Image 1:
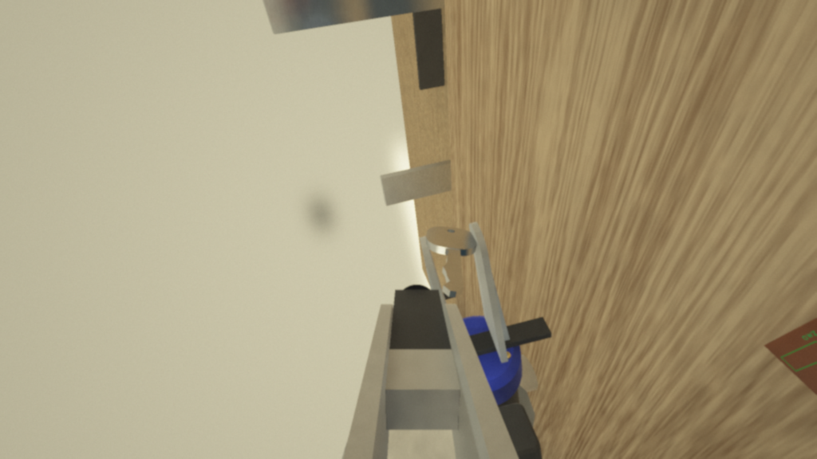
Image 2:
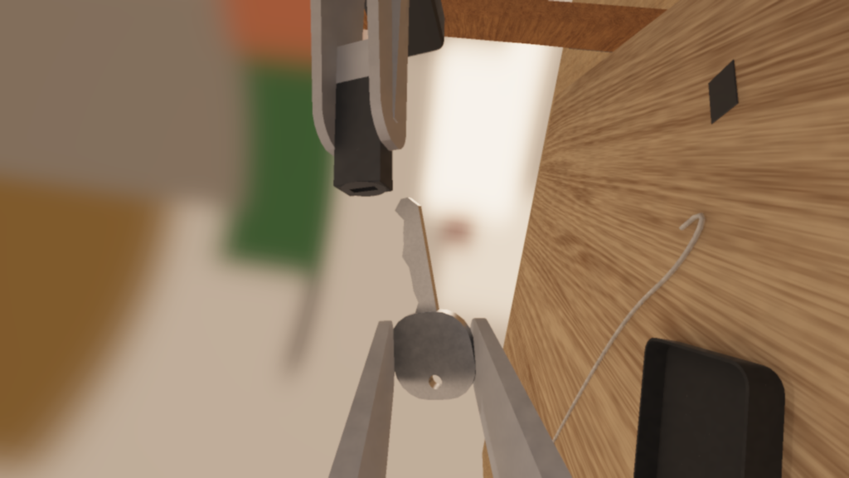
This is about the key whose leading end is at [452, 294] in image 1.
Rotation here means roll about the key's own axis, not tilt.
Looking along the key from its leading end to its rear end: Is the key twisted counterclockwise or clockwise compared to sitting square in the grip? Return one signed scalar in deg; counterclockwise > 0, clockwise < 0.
-21
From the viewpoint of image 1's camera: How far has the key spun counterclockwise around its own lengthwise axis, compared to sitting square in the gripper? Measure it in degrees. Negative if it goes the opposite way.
-21
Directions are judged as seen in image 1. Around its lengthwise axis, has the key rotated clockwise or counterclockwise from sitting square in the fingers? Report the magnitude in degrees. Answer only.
clockwise, 21 degrees
